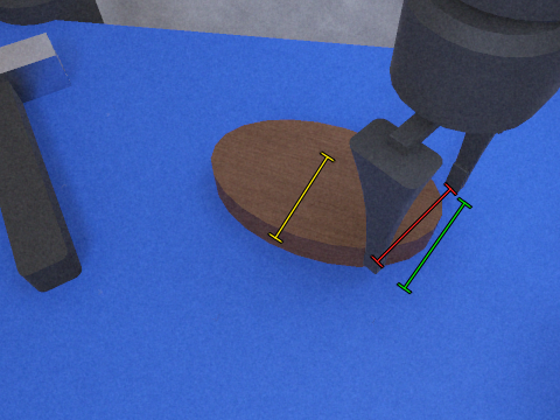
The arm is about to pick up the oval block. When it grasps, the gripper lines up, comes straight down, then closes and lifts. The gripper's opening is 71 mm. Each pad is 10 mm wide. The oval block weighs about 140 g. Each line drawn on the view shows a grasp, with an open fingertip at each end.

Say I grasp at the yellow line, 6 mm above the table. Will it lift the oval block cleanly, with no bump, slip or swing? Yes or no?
No
